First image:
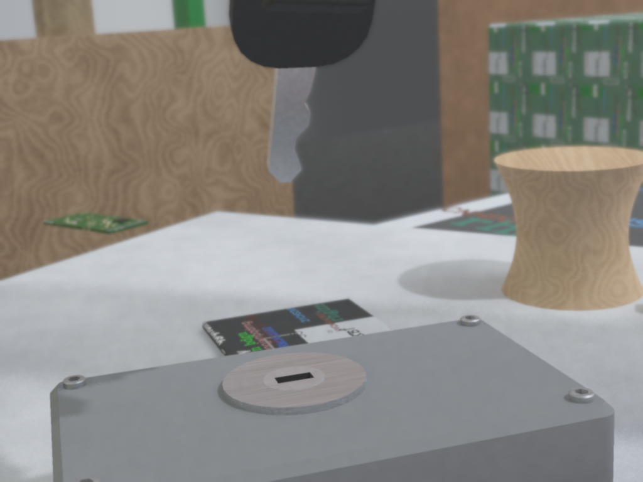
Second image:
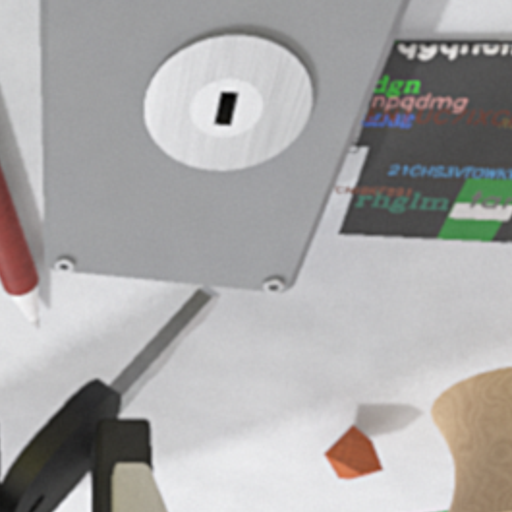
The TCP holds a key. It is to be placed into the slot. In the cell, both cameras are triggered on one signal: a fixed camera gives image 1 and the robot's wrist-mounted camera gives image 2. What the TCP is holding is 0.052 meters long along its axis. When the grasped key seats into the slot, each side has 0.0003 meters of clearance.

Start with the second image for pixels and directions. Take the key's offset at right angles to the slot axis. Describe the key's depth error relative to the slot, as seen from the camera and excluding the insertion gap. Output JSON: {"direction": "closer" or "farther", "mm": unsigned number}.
{"direction": "farther", "mm": 1}
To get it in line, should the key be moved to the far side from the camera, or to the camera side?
To the camera side, 1 mm.
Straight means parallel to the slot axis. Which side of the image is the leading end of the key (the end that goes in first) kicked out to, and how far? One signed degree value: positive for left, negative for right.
-31°
